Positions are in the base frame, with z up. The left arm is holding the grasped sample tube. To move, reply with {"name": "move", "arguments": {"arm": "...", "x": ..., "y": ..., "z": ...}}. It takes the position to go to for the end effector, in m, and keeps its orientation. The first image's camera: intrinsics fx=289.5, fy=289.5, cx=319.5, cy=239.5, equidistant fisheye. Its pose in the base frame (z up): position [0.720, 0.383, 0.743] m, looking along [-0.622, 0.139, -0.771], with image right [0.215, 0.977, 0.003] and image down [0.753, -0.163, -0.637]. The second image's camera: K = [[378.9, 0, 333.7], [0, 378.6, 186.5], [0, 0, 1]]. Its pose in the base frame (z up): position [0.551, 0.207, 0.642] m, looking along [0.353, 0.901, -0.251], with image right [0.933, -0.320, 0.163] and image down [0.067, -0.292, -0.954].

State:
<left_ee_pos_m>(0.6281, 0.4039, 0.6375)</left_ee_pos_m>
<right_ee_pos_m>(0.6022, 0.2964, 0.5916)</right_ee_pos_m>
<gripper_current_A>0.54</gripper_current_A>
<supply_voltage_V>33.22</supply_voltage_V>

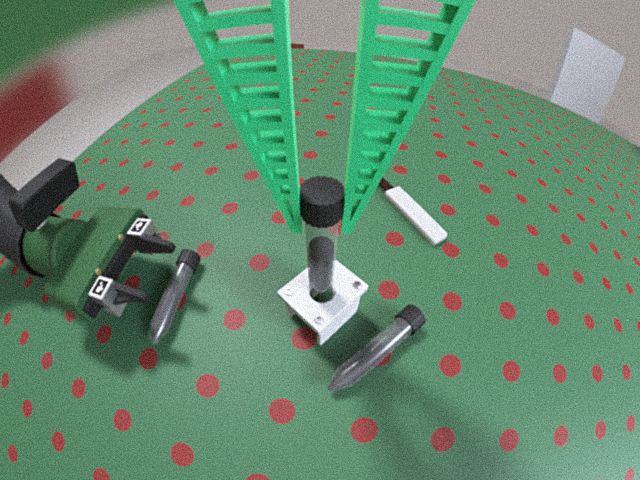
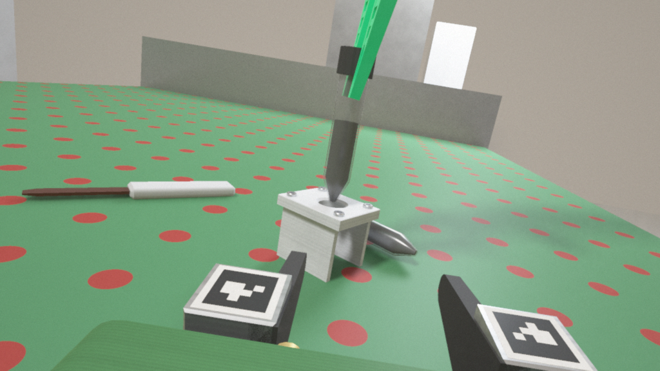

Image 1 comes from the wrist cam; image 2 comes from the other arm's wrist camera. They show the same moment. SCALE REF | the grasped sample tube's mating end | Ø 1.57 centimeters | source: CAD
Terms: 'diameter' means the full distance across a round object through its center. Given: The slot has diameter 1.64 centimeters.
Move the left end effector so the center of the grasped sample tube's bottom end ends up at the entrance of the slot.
{"name": "move", "arguments": {"arm": "left", "x": 0.6281, "y": 0.4041, "z": 0.6373}}
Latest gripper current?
0.54 A
